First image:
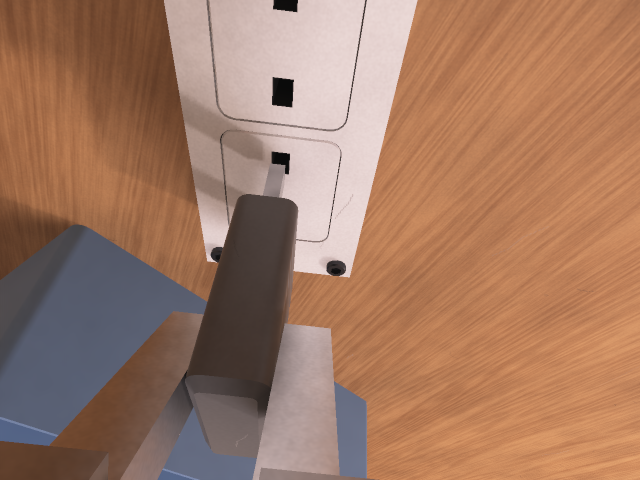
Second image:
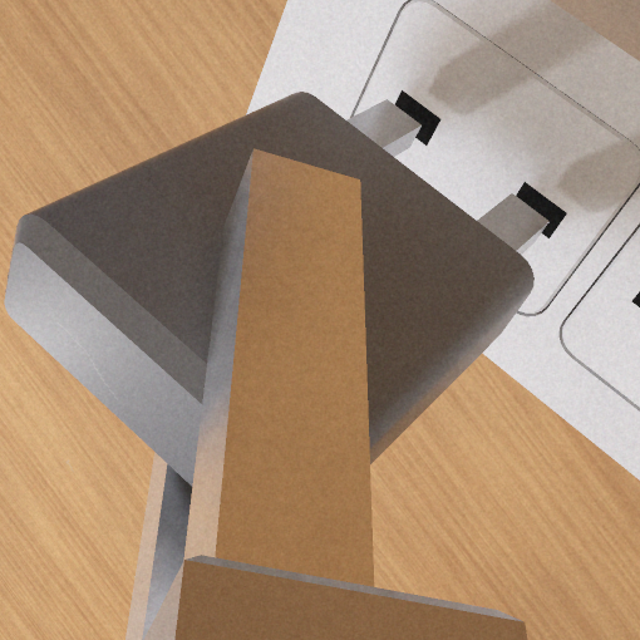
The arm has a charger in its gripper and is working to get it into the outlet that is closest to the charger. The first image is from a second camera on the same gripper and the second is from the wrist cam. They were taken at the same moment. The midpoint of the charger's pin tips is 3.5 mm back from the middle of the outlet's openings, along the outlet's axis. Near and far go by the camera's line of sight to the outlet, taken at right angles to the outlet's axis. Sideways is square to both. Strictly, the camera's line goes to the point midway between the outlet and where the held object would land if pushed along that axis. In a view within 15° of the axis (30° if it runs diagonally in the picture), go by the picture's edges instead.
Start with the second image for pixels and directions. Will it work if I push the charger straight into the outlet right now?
Yes. It's lined up and straight, so push it straight in.

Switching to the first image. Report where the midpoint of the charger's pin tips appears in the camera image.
[277, 202]

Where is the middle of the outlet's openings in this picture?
[279, 192]

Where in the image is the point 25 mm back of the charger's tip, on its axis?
[263, 270]

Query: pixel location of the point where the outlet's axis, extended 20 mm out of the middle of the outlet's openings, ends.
[269, 244]

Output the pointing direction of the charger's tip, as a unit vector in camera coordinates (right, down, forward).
[0.07, -0.75, 0.66]

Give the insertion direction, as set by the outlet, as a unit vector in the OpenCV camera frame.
[0.07, -0.75, 0.66]

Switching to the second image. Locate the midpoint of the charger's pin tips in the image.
[461, 168]

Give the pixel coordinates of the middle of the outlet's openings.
[474, 163]

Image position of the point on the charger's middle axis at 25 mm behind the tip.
[363, 236]

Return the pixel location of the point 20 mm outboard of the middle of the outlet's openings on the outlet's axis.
[401, 214]

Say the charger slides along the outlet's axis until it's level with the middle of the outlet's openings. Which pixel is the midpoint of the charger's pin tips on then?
[473, 160]

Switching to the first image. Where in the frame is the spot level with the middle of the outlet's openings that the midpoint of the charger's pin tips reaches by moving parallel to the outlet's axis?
[278, 193]
